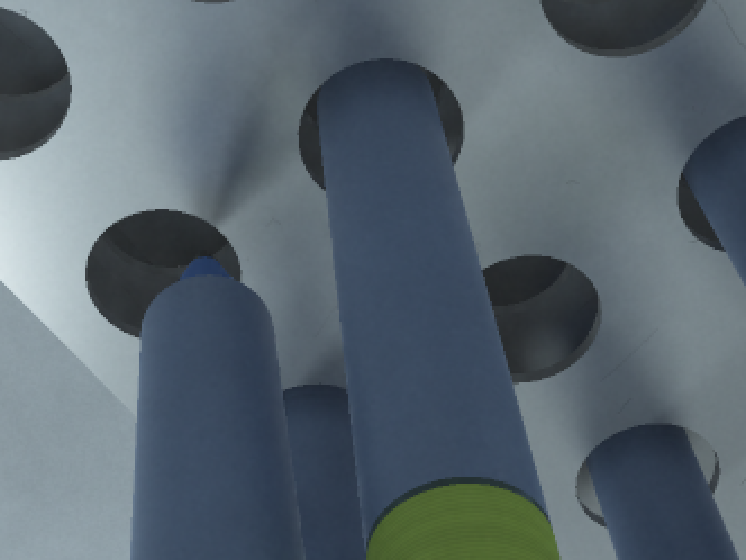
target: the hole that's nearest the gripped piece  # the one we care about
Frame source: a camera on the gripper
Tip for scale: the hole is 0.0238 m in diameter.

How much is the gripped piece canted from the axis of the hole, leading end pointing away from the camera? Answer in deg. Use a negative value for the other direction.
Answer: 7
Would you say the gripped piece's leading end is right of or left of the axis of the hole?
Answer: right
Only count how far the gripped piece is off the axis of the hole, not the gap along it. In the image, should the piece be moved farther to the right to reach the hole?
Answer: No
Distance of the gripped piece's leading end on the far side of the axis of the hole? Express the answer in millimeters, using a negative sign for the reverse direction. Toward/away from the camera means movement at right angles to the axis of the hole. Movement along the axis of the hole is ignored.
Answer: -7.1
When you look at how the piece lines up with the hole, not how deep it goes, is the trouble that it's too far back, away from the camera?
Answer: No
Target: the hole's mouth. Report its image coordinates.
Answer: [163, 277]
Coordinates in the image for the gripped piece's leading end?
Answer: [203, 255]
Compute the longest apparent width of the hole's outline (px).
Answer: 156 px
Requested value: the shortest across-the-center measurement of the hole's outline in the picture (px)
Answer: 131 px
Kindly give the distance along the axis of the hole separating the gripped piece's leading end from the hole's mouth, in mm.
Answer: 4.4 mm
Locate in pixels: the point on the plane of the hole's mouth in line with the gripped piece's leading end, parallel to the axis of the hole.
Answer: [204, 239]
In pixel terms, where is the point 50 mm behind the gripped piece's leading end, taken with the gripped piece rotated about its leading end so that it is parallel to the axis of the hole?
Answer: [195, 473]
